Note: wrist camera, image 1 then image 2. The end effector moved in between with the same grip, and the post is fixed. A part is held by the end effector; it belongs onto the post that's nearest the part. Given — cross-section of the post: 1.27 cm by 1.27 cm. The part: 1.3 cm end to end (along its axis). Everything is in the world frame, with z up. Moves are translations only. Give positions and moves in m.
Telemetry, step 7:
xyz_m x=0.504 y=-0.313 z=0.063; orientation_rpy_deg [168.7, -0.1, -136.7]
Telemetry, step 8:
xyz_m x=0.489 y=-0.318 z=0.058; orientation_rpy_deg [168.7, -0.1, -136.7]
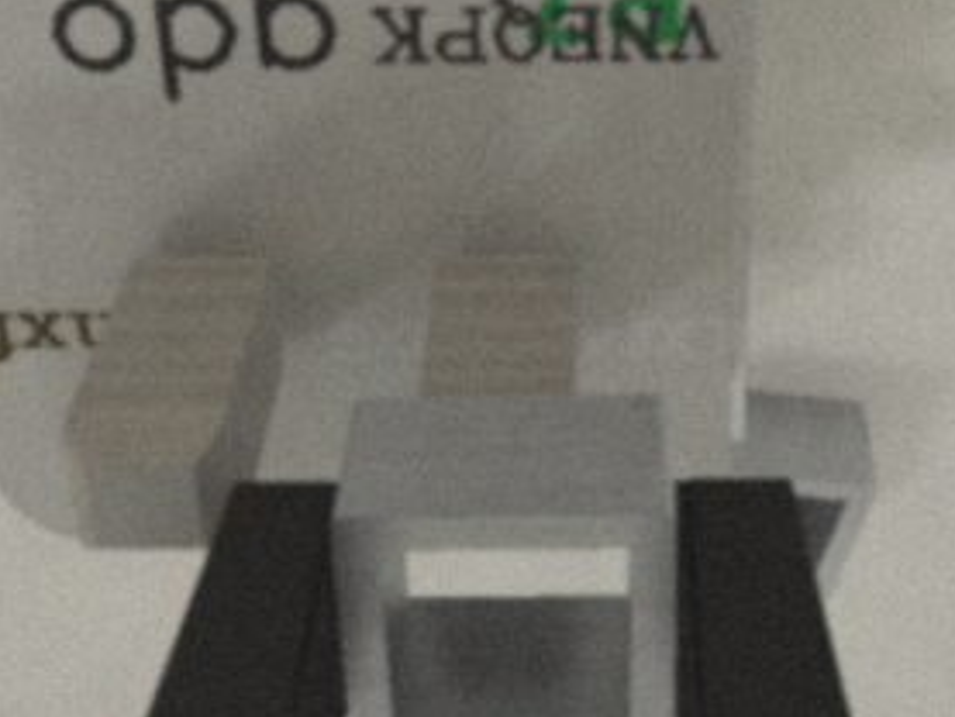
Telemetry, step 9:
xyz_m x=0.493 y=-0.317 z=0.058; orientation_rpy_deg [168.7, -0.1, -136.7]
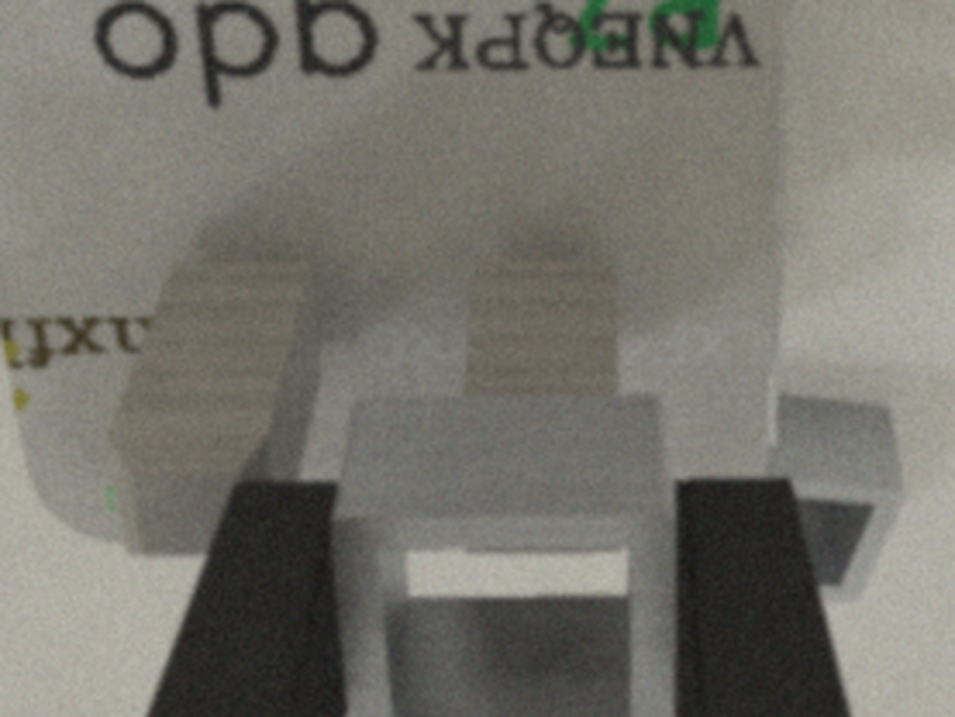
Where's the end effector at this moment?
x=0.493 y=-0.317 z=0.058
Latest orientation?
[168.7, -0.1, -136.7]
